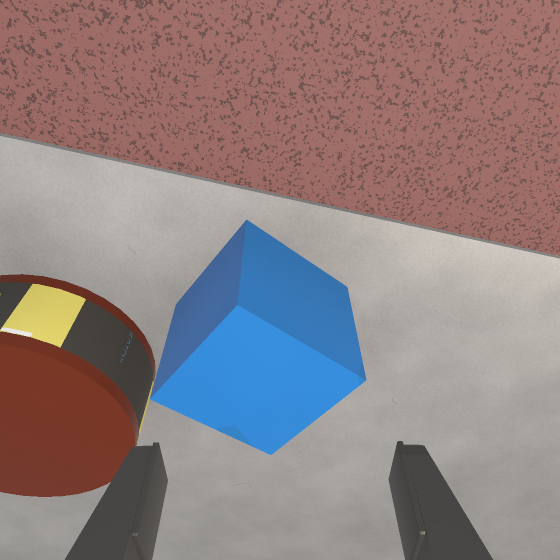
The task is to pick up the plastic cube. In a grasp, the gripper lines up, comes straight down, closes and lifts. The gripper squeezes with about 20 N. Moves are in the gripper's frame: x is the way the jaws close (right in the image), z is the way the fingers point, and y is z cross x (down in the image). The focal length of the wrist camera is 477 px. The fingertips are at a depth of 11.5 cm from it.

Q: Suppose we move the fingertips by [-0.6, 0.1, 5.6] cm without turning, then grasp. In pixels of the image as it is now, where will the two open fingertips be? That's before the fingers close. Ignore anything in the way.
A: [178, 314] and [340, 313]

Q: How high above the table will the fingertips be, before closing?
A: 1.6 cm

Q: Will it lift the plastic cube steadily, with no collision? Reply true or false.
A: false

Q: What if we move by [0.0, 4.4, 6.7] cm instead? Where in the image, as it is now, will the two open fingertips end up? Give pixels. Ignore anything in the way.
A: [210, 378] and [345, 378]
